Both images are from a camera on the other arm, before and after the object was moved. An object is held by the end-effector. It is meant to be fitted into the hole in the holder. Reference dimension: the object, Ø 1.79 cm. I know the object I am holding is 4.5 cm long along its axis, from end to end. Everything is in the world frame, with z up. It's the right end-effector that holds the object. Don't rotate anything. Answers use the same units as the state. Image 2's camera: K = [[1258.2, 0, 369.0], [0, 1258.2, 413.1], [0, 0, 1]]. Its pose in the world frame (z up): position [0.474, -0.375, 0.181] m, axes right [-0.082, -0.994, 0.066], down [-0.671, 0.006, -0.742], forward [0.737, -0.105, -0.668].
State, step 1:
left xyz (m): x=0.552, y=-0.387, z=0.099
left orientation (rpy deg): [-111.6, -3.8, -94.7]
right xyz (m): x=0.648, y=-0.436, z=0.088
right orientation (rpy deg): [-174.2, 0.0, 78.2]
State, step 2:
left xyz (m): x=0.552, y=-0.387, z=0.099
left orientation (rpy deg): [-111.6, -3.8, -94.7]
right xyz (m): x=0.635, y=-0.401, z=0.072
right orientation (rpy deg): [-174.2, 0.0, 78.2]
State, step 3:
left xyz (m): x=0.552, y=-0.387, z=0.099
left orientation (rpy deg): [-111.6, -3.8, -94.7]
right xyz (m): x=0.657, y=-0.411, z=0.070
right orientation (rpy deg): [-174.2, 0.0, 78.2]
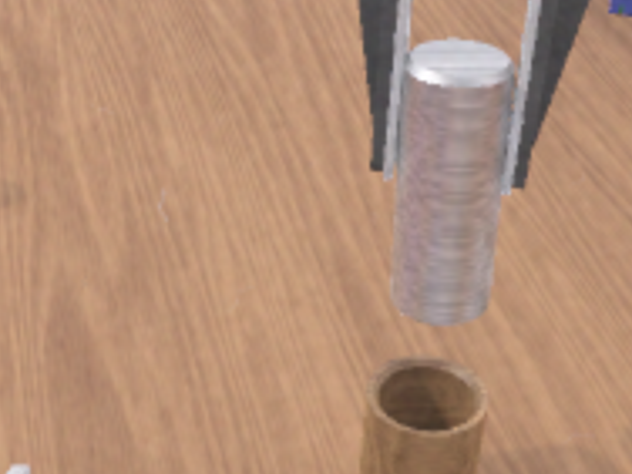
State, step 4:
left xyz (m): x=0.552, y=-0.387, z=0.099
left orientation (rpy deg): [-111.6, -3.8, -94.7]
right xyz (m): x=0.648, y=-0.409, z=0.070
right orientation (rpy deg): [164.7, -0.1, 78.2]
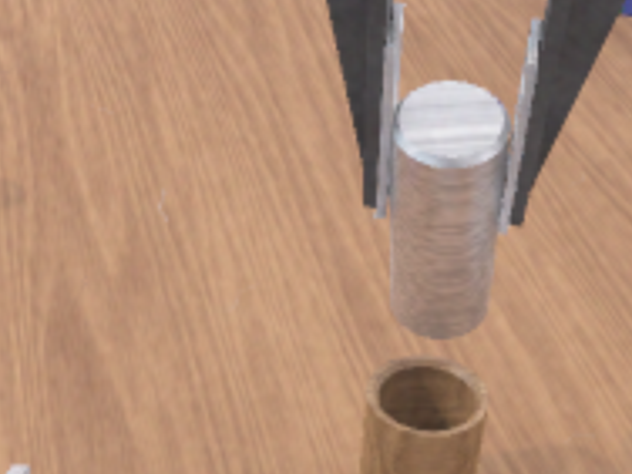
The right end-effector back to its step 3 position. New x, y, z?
x=0.657, y=-0.411, z=0.070
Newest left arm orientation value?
[-111.6, -3.8, -94.7]
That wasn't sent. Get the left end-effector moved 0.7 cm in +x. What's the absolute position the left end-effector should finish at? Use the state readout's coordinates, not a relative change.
x=0.559, y=-0.387, z=0.099
